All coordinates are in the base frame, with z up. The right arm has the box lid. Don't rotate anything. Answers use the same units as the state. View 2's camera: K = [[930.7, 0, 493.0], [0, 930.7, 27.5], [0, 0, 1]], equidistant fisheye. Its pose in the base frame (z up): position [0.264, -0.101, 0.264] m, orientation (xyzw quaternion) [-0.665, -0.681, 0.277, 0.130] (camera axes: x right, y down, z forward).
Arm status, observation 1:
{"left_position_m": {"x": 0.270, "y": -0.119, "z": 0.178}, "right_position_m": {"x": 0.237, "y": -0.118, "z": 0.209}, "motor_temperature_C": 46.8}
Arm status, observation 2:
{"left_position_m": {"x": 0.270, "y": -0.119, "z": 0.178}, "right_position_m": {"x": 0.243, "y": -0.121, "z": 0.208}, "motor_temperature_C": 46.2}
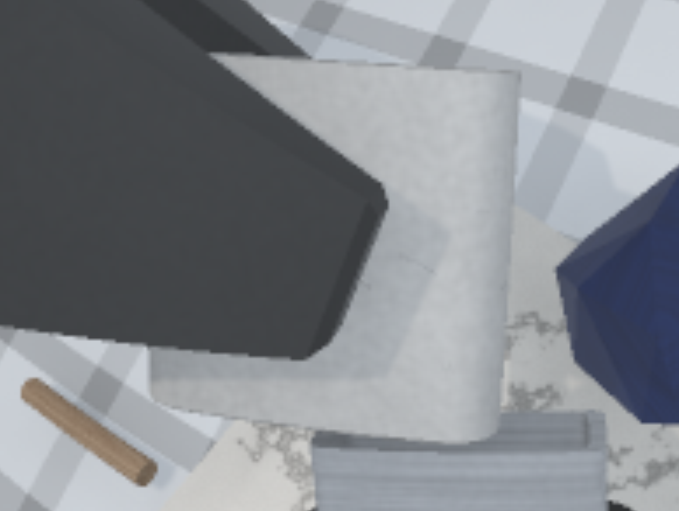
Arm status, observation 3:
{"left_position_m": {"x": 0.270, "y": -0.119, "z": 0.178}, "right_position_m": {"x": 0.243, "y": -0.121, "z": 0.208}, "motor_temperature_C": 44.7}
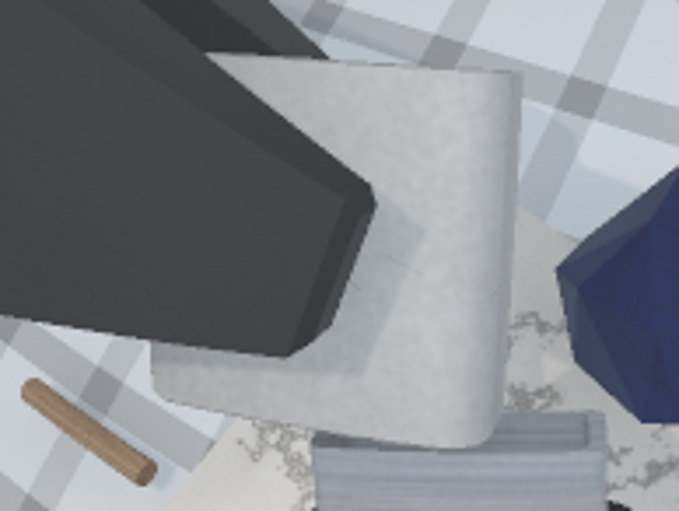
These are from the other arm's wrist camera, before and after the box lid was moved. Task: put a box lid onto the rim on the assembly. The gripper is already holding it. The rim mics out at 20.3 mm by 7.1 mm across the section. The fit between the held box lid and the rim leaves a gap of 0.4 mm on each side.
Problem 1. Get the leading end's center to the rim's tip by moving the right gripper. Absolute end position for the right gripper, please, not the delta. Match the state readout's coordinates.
{"x": 0.244, "y": -0.112, "z": 0.206}
